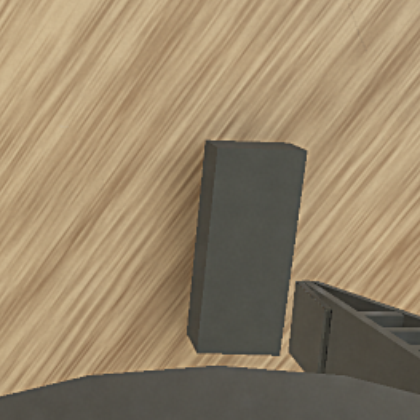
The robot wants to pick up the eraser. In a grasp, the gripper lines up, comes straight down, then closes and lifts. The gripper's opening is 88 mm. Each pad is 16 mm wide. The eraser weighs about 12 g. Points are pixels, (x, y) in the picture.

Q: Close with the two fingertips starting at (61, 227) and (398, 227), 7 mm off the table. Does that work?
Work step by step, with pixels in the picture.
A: Way in: clear.
The fingers overlap it by 5 mm from their tips.
Width at the pads: 22 mm
Once gripped, the pads press on it head-on.
Weight: about 12 g
Center of mass: (242, 248), 6 mm horizontally from the middle of where it's gripped
The pads can hold that.
Answer: Yes
